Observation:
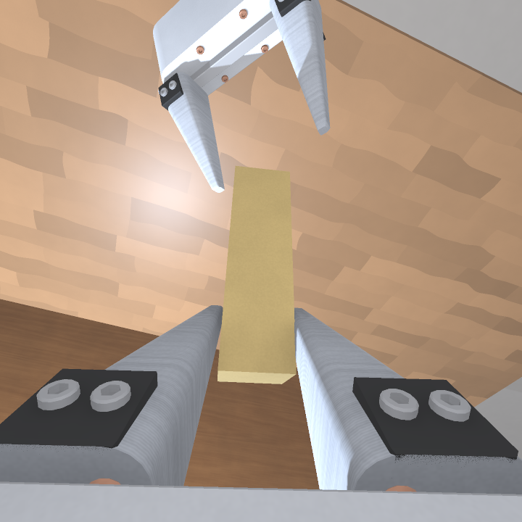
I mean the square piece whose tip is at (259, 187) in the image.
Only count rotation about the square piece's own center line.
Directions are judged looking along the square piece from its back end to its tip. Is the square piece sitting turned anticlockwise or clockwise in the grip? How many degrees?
clockwise, 5°
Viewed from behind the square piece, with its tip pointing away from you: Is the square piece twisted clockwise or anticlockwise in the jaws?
clockwise
